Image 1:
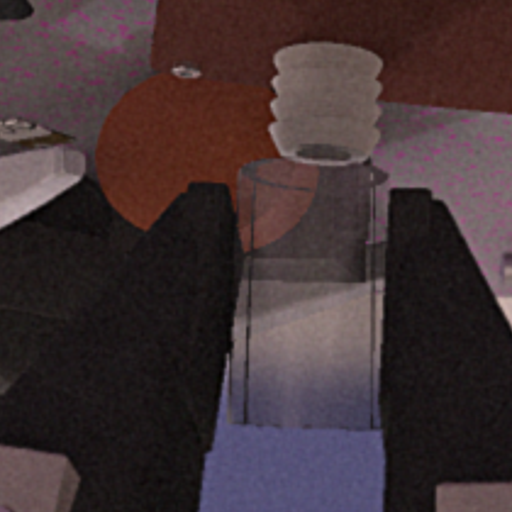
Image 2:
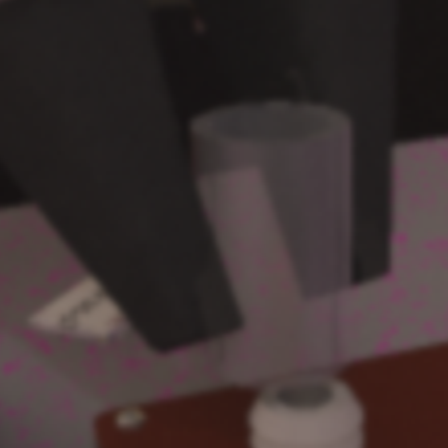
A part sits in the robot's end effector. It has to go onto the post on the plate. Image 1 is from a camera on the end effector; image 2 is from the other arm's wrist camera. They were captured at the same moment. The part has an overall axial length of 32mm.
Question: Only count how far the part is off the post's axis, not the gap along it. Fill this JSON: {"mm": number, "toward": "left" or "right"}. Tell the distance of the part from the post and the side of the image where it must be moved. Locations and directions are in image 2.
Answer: {"mm": 3, "toward": "right"}
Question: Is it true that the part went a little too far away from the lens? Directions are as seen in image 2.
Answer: Yes
